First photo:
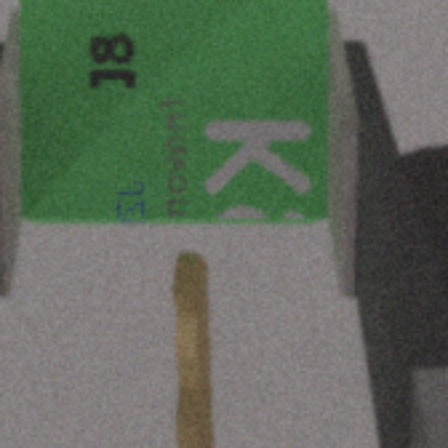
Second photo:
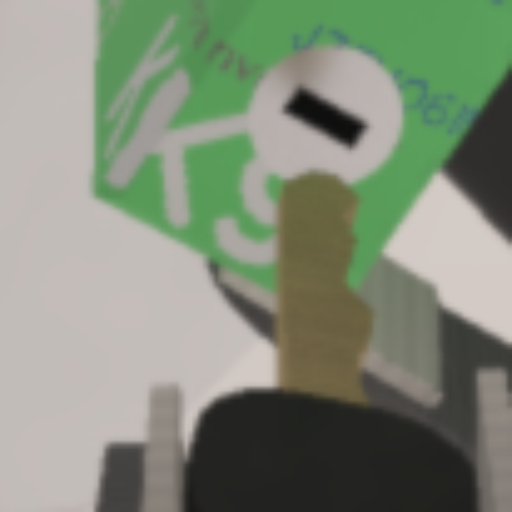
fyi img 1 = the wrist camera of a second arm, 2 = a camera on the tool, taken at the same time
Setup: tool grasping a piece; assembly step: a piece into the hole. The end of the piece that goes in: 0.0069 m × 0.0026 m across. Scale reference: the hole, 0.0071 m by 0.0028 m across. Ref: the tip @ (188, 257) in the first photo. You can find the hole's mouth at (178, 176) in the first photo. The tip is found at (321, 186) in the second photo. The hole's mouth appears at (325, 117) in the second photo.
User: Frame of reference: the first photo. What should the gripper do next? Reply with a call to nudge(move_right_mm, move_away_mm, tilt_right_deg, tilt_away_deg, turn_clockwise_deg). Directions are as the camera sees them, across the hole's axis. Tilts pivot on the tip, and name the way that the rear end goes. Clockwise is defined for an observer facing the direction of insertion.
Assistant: nudge(-1.1, -0.6, -2, -3, 19)
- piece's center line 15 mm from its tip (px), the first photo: (192, 371)
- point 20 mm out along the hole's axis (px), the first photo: (179, 335)
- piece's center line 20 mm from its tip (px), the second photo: (326, 322)
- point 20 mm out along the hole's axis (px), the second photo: (346, 239)
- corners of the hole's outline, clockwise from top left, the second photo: (298, 84), (370, 123), (352, 150), (280, 110)
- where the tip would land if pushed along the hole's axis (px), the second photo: (312, 124)
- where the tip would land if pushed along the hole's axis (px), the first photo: (187, 173)
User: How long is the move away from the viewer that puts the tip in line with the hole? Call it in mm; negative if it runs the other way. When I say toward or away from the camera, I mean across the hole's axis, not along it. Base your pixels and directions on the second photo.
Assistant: -0.4
